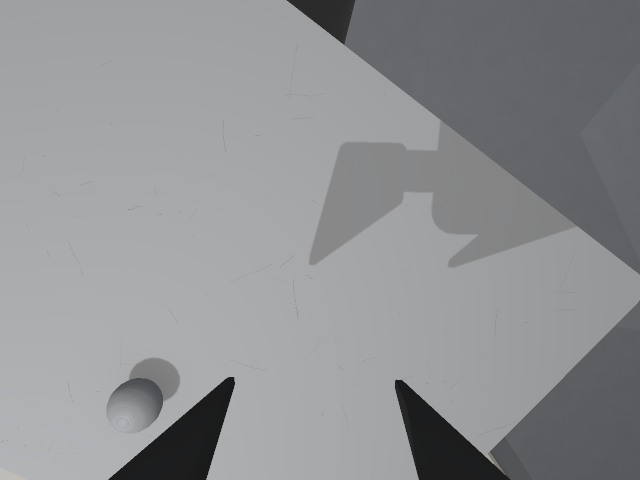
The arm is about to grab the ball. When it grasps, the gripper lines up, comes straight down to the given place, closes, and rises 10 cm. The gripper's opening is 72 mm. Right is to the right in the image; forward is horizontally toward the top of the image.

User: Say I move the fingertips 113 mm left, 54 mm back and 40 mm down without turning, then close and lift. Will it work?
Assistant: No

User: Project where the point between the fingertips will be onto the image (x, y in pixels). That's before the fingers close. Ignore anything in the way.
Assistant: [125, 418]
